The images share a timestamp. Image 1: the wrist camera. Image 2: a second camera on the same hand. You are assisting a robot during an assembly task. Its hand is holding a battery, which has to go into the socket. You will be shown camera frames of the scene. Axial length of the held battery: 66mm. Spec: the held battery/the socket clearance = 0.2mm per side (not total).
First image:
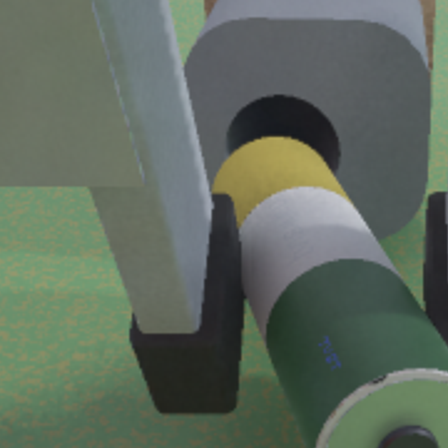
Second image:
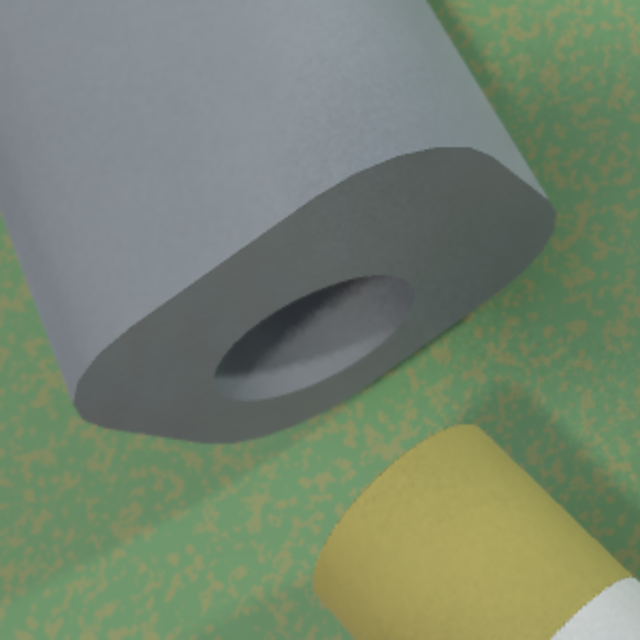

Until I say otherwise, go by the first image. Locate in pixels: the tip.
(272, 195)
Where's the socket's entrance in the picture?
(282, 152)
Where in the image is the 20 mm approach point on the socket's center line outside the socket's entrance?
(271, 202)
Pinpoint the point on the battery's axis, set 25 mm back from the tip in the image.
(311, 270)
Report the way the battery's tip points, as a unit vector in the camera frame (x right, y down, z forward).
[-0.28, -0.54, 0.79]
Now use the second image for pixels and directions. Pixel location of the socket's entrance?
(318, 338)
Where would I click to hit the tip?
(399, 508)
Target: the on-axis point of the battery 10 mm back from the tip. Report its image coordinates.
(478, 590)
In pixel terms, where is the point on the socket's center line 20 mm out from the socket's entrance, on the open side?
(413, 535)
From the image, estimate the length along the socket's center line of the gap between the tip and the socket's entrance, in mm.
17.3
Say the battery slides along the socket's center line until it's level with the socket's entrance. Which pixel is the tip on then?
(318, 340)
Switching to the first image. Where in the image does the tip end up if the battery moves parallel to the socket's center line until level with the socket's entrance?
(282, 153)
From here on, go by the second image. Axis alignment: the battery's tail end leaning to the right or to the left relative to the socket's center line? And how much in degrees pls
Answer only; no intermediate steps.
16° right
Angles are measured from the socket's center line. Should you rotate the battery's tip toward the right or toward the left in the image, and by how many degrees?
Toward the right, 16°
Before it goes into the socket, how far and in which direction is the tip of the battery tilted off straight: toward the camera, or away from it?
6° away from the camera
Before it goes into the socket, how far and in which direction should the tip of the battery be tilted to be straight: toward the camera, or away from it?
6° toward the camera
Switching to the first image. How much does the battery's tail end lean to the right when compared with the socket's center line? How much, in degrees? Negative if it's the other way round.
+16
